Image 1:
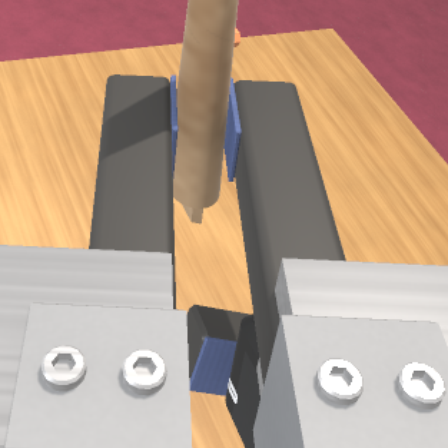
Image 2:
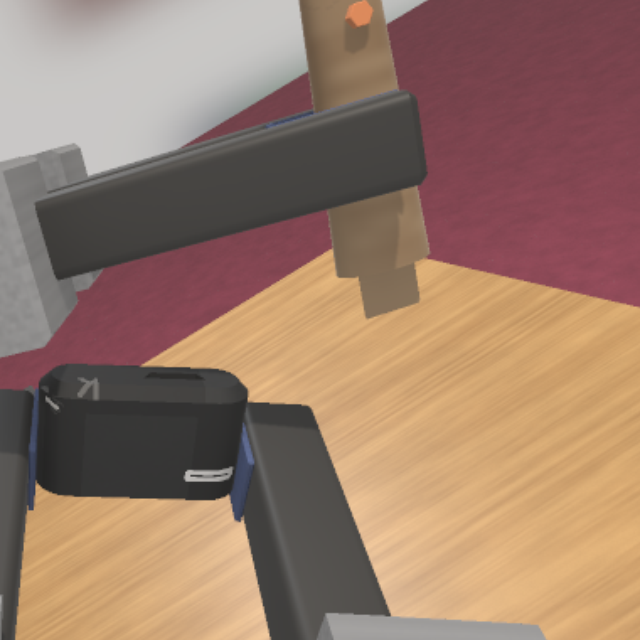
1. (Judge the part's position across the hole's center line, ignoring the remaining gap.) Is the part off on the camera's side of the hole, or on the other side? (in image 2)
the other side
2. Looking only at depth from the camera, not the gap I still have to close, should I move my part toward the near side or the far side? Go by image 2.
Toward the near side.
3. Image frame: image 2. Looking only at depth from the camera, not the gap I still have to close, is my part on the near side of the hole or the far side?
It's on the far side.
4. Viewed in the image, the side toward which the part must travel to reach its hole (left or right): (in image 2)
Left
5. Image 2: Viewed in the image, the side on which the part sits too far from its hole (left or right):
Right
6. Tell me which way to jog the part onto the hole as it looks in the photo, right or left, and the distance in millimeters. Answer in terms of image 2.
Left, 27 millimeters
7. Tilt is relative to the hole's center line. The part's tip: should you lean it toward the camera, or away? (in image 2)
away
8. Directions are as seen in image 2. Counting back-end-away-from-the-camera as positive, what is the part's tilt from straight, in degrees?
3.2 degrees
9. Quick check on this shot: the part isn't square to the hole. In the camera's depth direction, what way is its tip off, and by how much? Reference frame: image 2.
Toward the camera, 3.2°
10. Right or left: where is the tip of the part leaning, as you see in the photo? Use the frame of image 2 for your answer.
right
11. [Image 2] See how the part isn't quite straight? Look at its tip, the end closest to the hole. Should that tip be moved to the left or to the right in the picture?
Left
